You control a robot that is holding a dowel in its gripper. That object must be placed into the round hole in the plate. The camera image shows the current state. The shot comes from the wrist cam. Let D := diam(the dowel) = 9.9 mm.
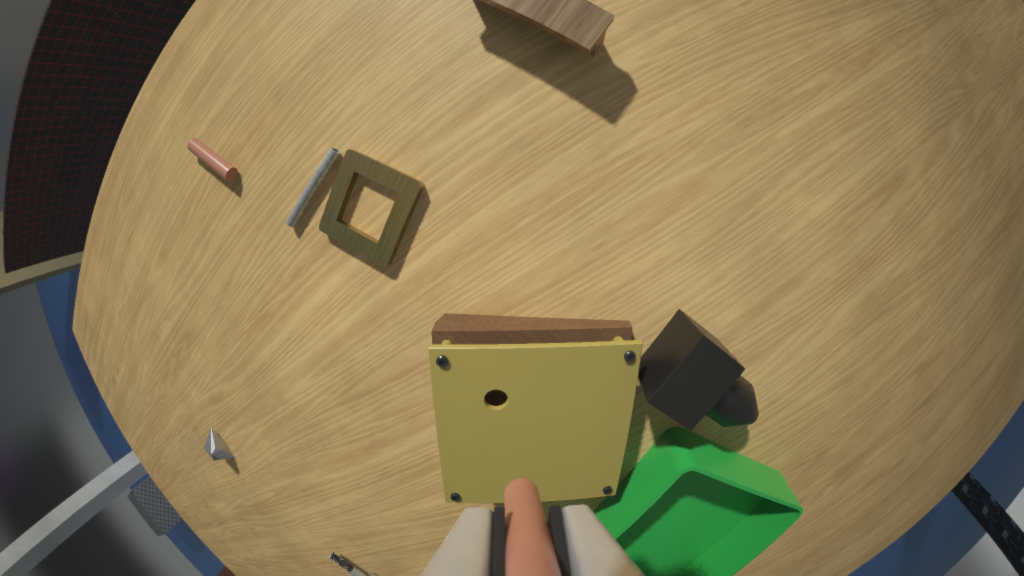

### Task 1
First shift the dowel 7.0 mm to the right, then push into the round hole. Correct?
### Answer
No. That move goes the wrong way. Tilt the dowel's rear end 23° away from the viewer, pivoting on its leading end. Move the dowel 7.0 mm to the left. Then guide it straight in.
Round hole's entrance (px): [496, 400]
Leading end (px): [521, 493]
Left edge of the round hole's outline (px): [483, 400]
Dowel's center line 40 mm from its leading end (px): [531, 566]
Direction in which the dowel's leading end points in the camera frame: [0.00, 0.14, 0.99]
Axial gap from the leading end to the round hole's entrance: 54.7 mm
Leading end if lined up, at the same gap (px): [496, 494]
